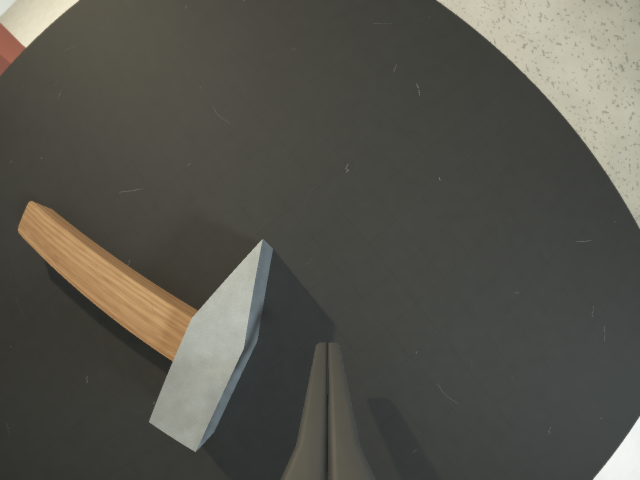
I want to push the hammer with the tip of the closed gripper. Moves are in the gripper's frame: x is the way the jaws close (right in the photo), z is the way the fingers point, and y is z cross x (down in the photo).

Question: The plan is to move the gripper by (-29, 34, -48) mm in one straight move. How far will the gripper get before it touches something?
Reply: All the way
